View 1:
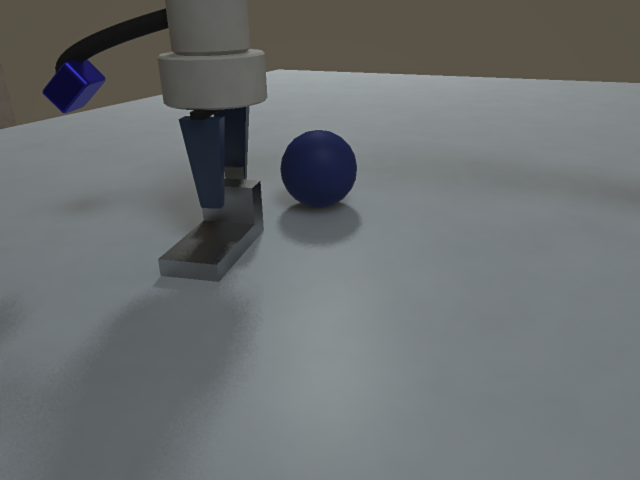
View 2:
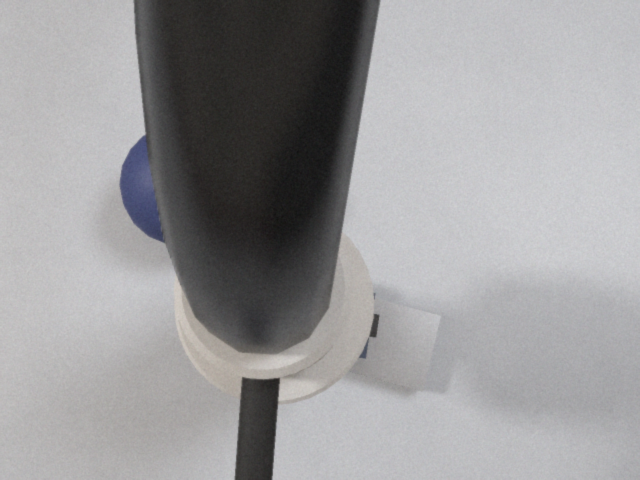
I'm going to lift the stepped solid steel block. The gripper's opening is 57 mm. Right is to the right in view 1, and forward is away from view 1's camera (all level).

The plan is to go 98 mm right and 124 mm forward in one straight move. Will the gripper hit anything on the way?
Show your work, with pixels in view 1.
Path of the gripper's tip: [225, 193] to [335, 153]
Height above the table: 36 mm to 36 mm
After 19 mm, a finger hits the stepped solid steel block at [240, 187].
Answer: Yes.
